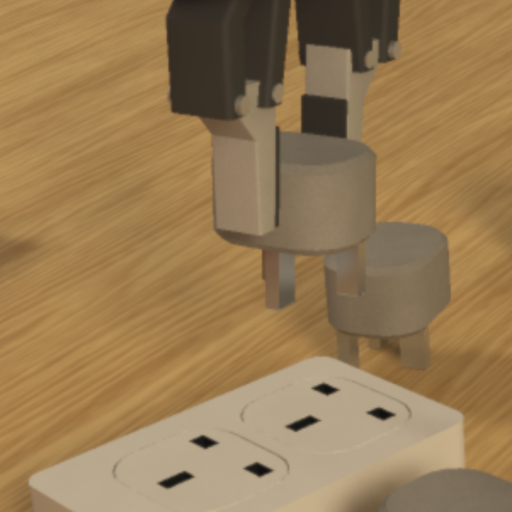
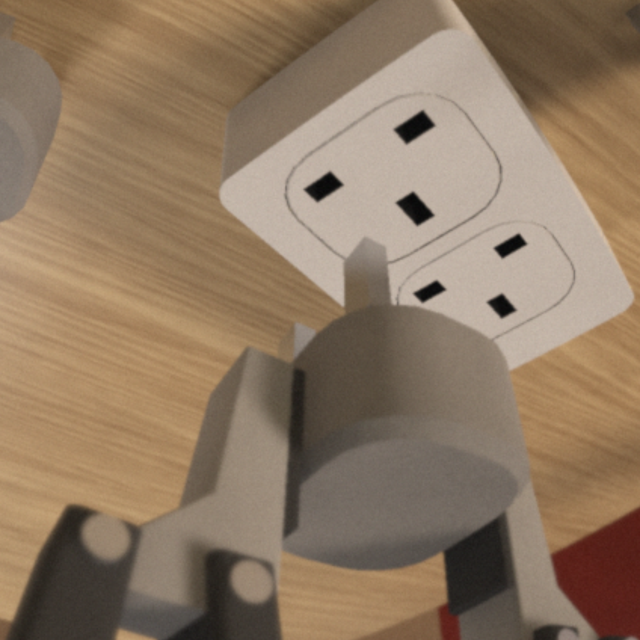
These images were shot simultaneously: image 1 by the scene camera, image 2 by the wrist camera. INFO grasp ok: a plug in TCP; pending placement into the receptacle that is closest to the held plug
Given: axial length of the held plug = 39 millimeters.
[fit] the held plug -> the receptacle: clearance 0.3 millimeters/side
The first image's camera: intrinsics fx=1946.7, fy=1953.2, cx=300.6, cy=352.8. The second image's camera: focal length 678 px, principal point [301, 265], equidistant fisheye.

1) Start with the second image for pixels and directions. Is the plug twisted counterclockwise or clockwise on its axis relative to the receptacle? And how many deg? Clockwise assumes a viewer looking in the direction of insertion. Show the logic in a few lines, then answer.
Across its leading end, its midline runs from [318, 291] to [427, 340]
Matched to the receptacle, that would run from [335, 277] to [411, 351]
So it's rolled about 21° counterclockwise
Answer: 21° counterclockwise
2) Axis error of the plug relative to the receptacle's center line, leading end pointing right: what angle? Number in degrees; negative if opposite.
3
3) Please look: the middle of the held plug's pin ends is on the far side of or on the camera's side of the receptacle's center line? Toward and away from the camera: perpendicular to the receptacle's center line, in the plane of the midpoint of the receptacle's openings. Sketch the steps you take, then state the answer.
The second image: leading end at [375, 316], receptacle at [395, 187]
The first image: leading end at [295, 298], receptacle at [325, 413]
Let g be the gap along the axis, d the offset away from the second image's camera, and s the offset to the right in the second image
s ≈ -8.3 mm
In the second image it looks 21.1 mm out along the axis: 0.63 g + 0.78 d + 0.04 s = 21.1
In the first image it looks 29.9 mm out along the axis: 0.9 g - 0.09 d - 0.43 s = 29.9
Solving: g = 29.6 mm, d = 3.6 mm
Answer: Far side
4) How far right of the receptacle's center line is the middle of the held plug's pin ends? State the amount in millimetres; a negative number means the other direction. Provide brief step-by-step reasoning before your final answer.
Leading end at [375, 316], receptacle at [395, 187]
Gap along the axis ≈ 29.7 mm
Pushed straight in, it lands at [358, 208]
Its miss has a component of 40.4 px left
Scale that way ≈ 4.9 px/mm
Offset = 40.4 / 4.9 = 8.2 mm
Answer: -8.2
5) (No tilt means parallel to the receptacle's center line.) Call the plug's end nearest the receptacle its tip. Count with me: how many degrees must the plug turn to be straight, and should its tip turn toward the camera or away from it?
5 degrees, toward the camera.
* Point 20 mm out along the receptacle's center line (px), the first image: [319, 342]
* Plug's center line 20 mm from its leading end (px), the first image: [294, 222]
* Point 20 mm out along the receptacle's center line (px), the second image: [411, 255]
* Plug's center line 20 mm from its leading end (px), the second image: [381, 407]
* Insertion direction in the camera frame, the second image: [-0.04, -0.70, 0.72]
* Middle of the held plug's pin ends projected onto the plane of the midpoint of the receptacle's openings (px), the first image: [304, 402]
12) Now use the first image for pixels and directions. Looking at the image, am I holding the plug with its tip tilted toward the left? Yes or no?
Yes
